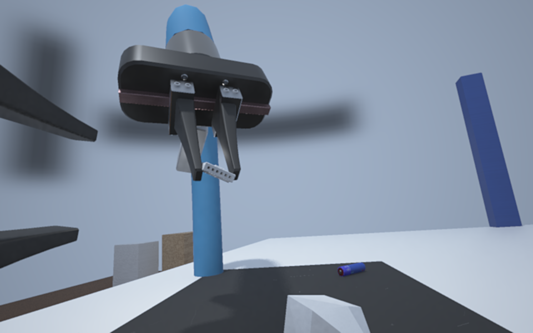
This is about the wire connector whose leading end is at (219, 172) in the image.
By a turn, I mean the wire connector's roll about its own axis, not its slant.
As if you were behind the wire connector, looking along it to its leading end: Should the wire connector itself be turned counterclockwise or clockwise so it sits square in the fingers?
clockwise
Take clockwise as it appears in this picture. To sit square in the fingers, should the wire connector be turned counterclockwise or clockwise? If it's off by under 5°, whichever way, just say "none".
counterclockwise
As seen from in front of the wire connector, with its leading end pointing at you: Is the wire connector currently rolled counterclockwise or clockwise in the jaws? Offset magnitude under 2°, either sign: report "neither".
clockwise
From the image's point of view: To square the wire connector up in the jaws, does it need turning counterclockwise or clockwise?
counterclockwise
